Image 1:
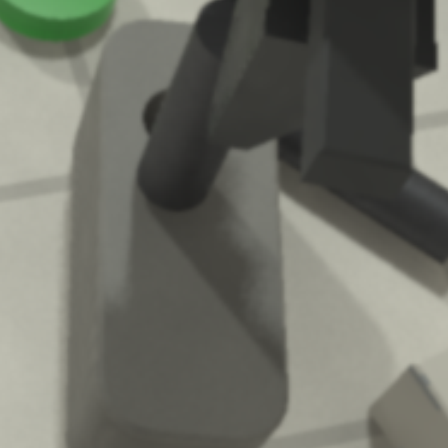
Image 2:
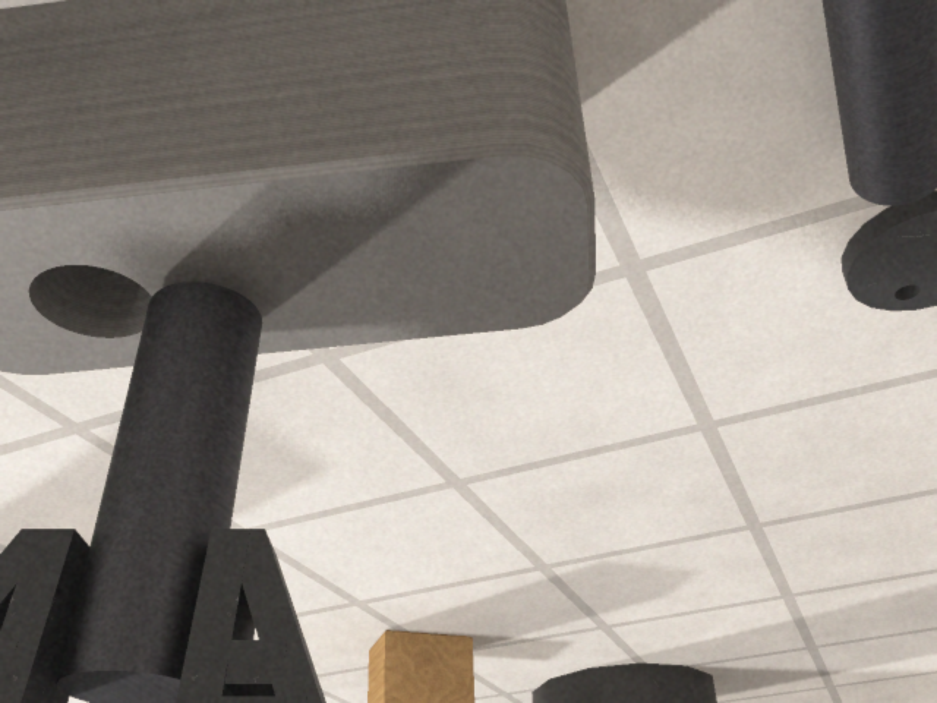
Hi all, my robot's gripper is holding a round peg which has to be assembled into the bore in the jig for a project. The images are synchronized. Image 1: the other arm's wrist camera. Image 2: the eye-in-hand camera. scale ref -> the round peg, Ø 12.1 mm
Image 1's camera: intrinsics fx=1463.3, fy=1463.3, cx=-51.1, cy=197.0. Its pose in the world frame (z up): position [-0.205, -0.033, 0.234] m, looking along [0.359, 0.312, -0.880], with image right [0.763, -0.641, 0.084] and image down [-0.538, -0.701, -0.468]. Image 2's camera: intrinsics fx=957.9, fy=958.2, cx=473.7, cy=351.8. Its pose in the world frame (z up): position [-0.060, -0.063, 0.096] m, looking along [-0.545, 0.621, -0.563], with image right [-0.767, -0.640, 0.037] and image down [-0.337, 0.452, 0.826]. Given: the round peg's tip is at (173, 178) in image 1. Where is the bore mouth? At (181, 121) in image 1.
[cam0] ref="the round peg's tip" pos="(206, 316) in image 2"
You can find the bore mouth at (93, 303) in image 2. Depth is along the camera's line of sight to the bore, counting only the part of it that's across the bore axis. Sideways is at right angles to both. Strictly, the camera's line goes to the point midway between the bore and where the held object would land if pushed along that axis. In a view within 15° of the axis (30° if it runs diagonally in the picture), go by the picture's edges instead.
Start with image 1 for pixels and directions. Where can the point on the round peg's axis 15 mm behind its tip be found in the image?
(195, 128)

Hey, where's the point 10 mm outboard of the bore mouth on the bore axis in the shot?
(195, 88)

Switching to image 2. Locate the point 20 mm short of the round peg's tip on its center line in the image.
(173, 482)

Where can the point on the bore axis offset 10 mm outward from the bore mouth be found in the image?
(75, 380)

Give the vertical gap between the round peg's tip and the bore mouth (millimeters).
1.8

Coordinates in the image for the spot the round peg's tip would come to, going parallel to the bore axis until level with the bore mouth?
(208, 303)

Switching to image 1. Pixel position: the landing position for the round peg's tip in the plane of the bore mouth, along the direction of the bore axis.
(170, 184)

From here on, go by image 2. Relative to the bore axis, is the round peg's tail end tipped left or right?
left

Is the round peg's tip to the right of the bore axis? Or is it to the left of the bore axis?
right

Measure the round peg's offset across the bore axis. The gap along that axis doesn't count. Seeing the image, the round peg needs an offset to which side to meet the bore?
The left
